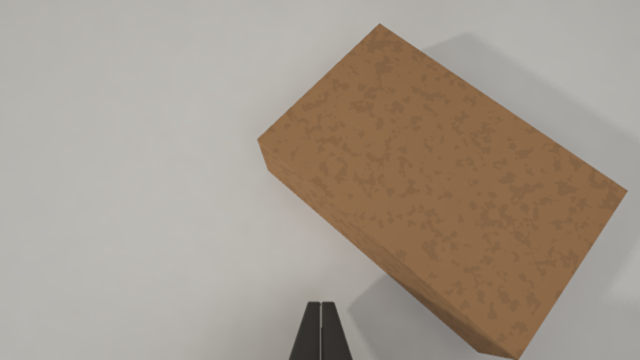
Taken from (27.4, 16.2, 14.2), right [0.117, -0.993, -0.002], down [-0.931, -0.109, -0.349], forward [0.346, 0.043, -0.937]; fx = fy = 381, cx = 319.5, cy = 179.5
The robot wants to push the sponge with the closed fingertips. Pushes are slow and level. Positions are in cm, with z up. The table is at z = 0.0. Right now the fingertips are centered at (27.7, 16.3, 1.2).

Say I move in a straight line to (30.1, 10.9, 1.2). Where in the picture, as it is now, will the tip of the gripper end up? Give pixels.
(487, 256)

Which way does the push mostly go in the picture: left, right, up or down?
right

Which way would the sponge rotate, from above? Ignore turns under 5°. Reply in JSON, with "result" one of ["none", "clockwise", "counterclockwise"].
{"result": "counterclockwise"}
